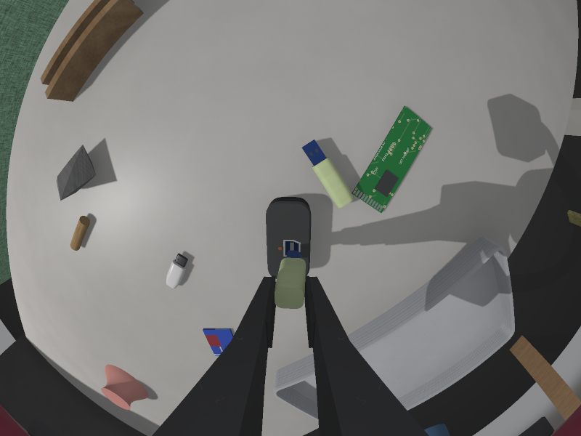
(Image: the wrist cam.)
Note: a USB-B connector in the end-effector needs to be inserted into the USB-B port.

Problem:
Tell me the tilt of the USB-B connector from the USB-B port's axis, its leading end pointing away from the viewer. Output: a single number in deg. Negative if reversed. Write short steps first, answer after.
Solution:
If it were straight, the USB-B connector would be seen about 25° from end-on
It's seen about 25° from end-on
Its back end leans 25 - 25 = 0°
Final answer: 0
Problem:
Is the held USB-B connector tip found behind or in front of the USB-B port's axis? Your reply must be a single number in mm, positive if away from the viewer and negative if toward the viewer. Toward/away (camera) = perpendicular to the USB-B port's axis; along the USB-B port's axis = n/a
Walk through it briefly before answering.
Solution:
Leading end at (294, 257), USB-B port at (291, 248)
Gap along the axis ≈ 6.0 mm
Pushed straight in, it lands at (294, 252)
Its miss has a component of 4.1 px away from the viewer
Scale that way ≈ 1.63 px/mm
Offset = 4.1 / 1.63 = 2.5 mm
Final answer: 2.5
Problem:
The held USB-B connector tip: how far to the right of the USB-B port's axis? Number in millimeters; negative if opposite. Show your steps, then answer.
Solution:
Leading end at (294, 257), USB-B port at (291, 248)
Gap along the axis ≈ 6.0 mm
Pushed straight in, it lands at (294, 252)
Its miss has a component of 2.8 px to the right
Scale that way ≈ 1.78 px/mm
Offset = 2.8 / 1.78 = 1.6 mm
Final answer: 1.6
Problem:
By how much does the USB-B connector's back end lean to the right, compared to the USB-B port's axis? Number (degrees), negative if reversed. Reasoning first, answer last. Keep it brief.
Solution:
Leading end at (294, 257)
30 mm back along its center line: (290, 286)
If it were straight, that would be at (294, 286)
The difference has a component of 3.4 px to the left
At about 2.35 px/mm, that's 3.4 / 2.35 = 1.4 mm
Its back end leans asin(1.4 / 30) = 3° that way, so its leading end points to the right
Final answer: -3
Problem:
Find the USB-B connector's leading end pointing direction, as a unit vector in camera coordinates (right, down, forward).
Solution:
[0.07, -0.27, 0.96]
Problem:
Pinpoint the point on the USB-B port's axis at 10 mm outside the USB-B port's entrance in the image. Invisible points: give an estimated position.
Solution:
(291, 255)
